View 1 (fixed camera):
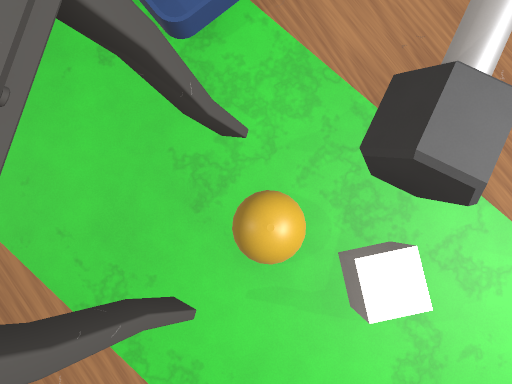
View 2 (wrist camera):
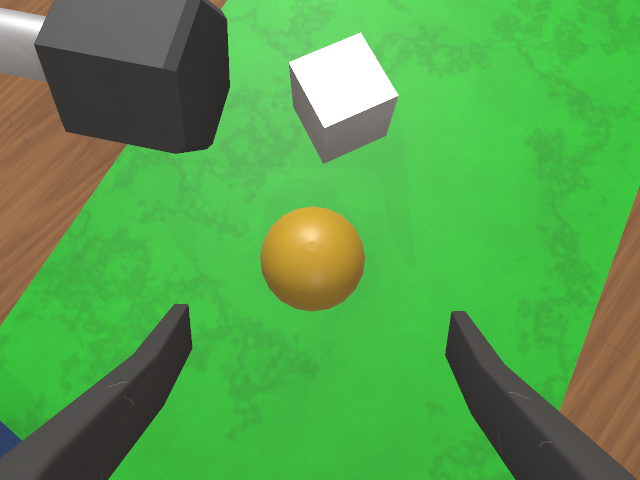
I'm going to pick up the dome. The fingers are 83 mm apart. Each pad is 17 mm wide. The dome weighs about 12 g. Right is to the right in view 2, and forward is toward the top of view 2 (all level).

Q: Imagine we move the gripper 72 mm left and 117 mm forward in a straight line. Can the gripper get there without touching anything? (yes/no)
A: no
